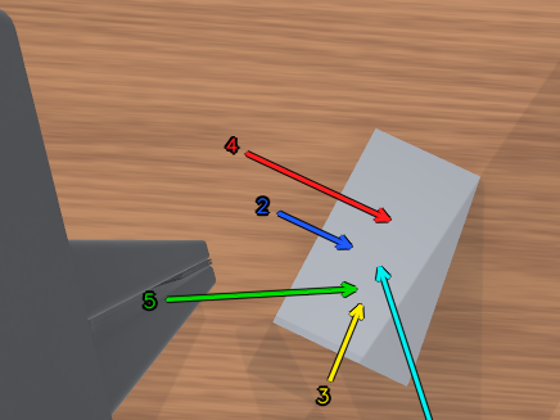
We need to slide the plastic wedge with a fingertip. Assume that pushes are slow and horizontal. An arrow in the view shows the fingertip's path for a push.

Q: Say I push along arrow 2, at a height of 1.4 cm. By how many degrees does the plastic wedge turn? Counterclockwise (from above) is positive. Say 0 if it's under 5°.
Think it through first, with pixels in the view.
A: The push goes from [279, 213] to [349, 246].
In the view, it goes mostly right.
The center of mass is at [378, 262].
The push's line passes through the center of mass.
Pushing right, through the center of mass, slides it with almost no turn.
Answer: 0
